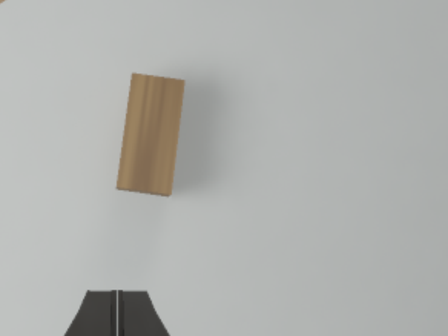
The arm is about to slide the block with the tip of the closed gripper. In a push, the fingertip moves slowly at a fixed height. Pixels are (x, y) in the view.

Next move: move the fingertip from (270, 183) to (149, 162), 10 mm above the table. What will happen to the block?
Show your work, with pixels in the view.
In the view, it goes mostly left.
The center of mass is at (150, 135).
The push's line passes below the center of mass.
Pushing left, below the center of mass, turns it clockwise.
Answer: It slides, and turns clockwise by about 35° (seen from above).
